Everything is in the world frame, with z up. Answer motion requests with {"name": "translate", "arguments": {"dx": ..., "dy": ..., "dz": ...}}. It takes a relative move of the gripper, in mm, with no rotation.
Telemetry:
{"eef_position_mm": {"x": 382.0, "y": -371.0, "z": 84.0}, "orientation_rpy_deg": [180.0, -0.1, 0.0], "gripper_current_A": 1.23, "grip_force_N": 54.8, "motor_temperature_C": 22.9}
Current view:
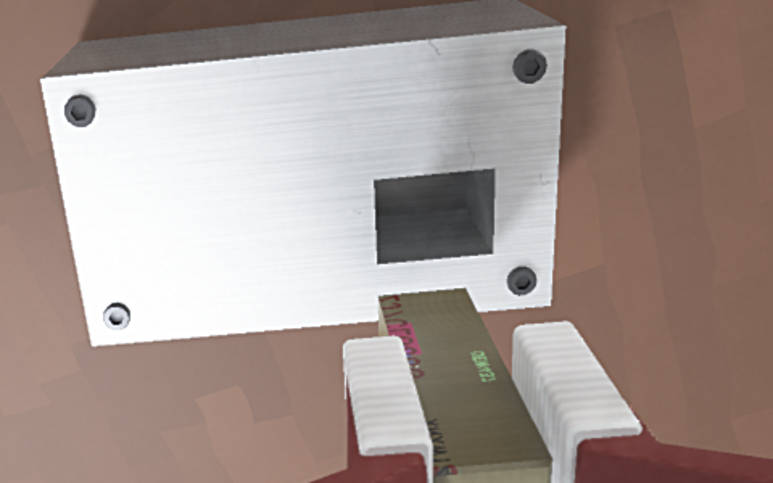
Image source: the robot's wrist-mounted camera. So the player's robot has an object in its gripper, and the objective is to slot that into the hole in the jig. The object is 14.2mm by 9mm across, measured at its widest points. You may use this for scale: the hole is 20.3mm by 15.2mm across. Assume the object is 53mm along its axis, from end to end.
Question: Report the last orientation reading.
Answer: [180.0, -0.1, 0.0]

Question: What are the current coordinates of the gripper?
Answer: {"x": 382.0, "y": -371.0, "z": 84.0}

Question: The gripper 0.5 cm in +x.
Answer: {"name": "translate", "arguments": {"dx": 5.0, "dy": 0.0, "dz": 0.0}}
